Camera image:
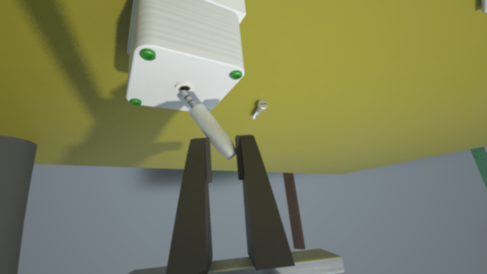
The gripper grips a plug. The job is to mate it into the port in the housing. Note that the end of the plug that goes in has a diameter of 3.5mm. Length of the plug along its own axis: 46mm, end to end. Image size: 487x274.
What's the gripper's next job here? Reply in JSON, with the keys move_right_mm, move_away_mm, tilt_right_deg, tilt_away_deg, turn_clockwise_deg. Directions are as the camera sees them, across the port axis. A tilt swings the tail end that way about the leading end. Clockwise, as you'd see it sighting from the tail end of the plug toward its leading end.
{"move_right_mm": 1.2, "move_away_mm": 1.7, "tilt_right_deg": -31, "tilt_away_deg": 9, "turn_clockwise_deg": 0}

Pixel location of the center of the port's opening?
(185, 88)

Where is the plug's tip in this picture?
(182, 91)

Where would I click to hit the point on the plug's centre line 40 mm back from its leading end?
(225, 146)

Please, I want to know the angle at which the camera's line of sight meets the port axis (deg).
60.0°

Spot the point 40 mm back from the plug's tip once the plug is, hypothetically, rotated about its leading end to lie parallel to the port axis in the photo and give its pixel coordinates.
(183, 162)

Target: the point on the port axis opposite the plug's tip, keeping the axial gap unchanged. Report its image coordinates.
(185, 93)

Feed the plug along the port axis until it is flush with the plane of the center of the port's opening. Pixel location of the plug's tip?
(182, 86)
